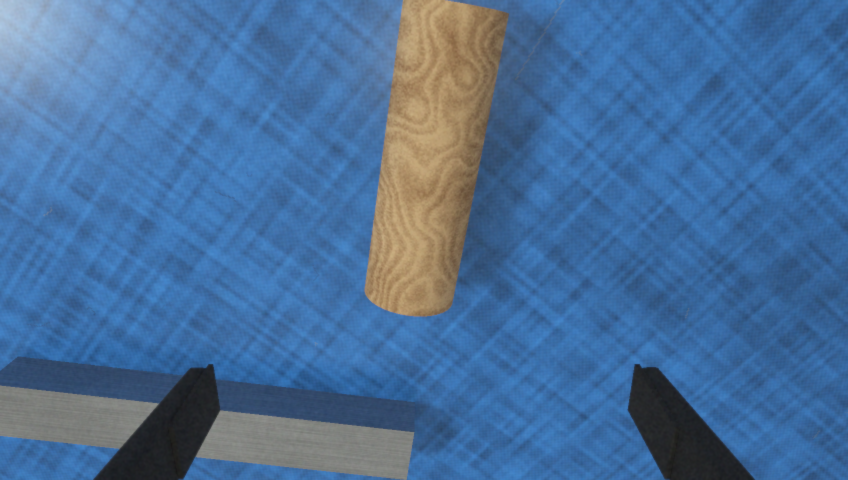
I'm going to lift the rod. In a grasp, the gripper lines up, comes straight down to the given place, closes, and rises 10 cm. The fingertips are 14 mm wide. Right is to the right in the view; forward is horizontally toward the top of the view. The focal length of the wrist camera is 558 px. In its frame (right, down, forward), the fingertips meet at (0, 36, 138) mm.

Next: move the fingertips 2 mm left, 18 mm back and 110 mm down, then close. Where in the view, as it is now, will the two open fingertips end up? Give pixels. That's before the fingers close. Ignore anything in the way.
(303, 272) and (533, 272)

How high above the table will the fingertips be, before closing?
11 mm

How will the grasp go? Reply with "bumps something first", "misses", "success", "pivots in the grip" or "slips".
success
